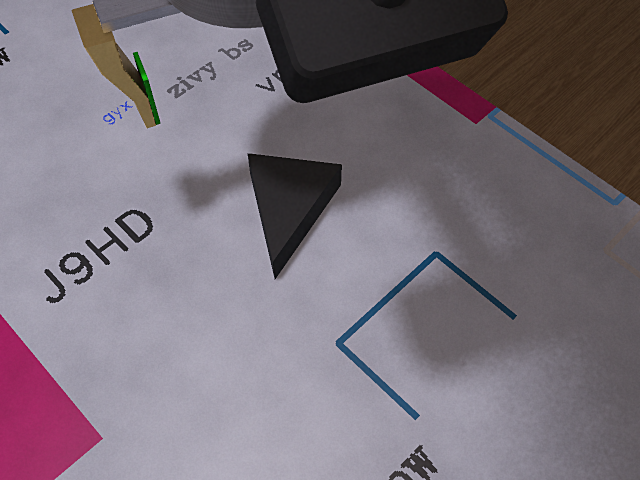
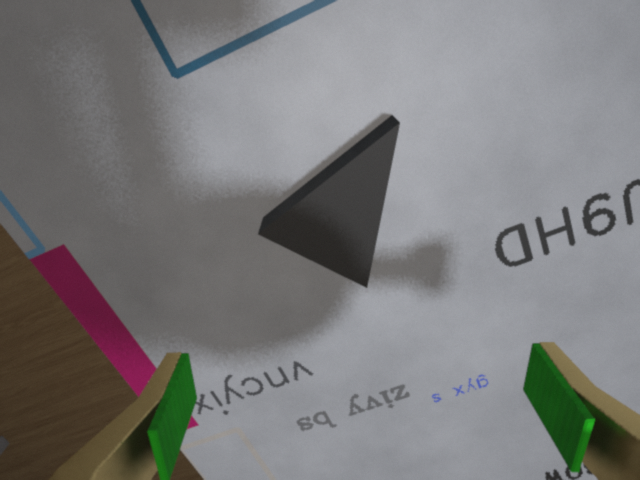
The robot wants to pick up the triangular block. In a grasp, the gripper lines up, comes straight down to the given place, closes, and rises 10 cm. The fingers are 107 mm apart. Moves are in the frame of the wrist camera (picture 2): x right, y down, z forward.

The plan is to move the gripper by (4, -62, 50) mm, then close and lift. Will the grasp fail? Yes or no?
No

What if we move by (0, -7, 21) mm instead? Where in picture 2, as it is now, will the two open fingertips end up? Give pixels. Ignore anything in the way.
(209, 340) and (500, 332)
